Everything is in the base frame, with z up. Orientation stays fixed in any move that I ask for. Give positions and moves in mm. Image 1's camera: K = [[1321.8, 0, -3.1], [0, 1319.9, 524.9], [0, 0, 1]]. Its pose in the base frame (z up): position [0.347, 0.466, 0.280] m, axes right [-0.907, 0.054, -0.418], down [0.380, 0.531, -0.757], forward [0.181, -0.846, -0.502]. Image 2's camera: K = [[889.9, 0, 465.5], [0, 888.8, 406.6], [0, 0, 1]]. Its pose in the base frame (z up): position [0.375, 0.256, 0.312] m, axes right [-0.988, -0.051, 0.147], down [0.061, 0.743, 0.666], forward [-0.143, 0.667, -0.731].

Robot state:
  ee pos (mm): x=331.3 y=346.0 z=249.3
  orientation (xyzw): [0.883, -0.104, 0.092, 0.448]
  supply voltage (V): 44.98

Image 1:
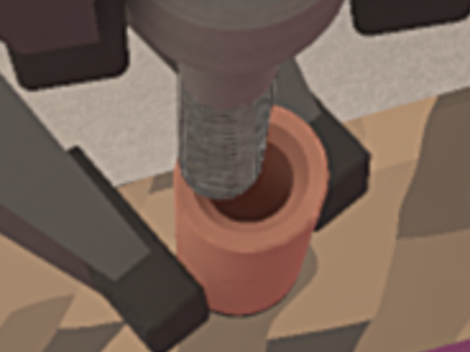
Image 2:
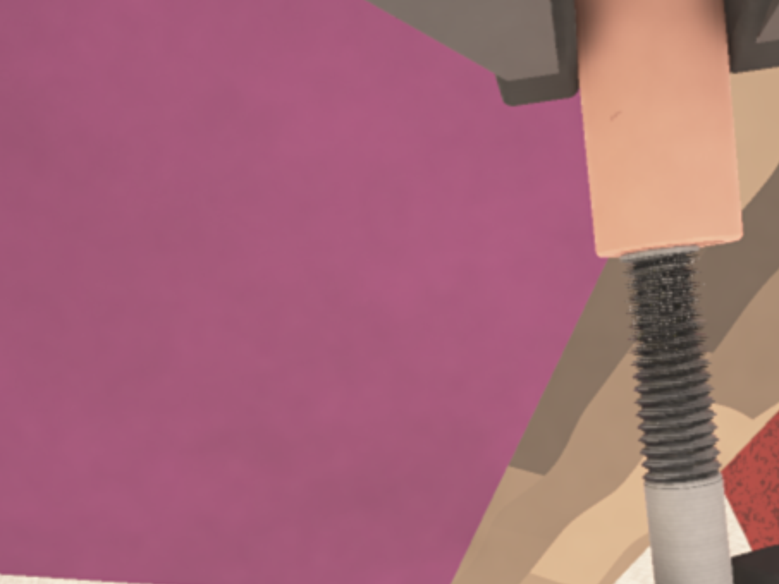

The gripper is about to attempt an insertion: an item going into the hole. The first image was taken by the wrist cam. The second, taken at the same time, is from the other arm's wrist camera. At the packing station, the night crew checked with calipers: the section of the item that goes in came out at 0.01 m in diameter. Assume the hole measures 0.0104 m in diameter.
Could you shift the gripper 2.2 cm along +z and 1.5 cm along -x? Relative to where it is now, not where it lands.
x=-15.0 y=0.0 z=22.0
